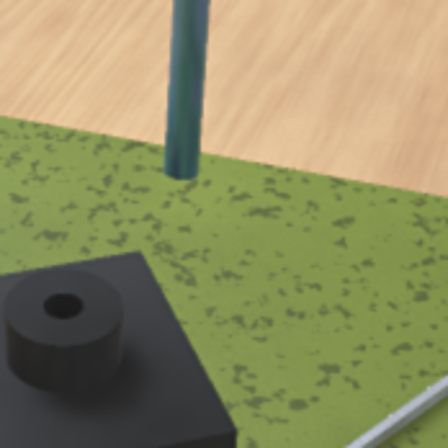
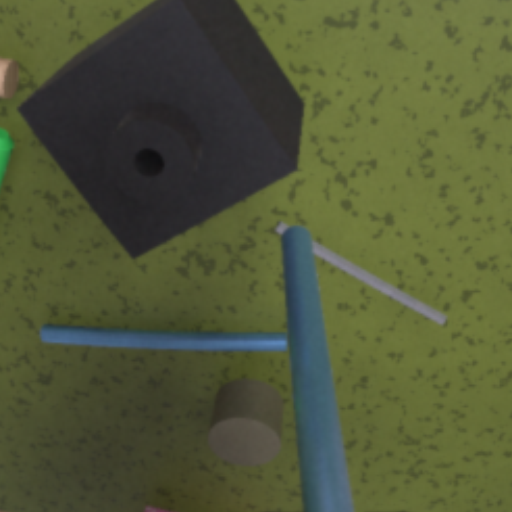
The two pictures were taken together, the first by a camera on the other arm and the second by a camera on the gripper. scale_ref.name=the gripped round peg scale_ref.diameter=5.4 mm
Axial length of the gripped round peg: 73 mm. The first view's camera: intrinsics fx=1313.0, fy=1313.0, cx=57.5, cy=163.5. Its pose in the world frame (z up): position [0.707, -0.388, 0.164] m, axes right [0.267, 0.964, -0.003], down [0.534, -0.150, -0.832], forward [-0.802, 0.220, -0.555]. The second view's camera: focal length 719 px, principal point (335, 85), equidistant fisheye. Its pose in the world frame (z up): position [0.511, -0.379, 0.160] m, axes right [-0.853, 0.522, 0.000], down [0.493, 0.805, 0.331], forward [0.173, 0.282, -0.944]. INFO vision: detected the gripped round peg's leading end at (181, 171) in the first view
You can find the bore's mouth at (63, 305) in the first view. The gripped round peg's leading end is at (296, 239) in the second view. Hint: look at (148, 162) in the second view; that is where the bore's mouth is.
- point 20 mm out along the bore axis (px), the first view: (63, 189)
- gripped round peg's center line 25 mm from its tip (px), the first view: (190, 18)
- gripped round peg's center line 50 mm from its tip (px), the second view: (320, 450)
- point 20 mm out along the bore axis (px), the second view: (119, 217)
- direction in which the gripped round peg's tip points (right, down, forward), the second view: [-0.10, -0.31, 0.94]
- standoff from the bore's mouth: 7 mm
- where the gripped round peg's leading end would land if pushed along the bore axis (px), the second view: (298, 218)
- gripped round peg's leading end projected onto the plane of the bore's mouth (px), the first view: (178, 210)
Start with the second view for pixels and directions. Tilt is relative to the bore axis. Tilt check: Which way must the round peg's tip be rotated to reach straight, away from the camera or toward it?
The tip must be rotated 2.8° toward the camera.
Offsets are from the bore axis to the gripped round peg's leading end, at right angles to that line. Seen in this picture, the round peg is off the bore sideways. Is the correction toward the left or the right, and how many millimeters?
Toward the left, 29 mm
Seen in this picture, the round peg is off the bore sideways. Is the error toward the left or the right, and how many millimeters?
Toward the right, 29 mm
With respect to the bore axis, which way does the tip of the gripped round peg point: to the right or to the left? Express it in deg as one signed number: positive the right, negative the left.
-5.3
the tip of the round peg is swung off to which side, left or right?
left
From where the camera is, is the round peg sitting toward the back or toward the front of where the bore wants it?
back
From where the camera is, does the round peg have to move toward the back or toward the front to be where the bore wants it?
front
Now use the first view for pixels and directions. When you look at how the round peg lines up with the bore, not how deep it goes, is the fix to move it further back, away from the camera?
No
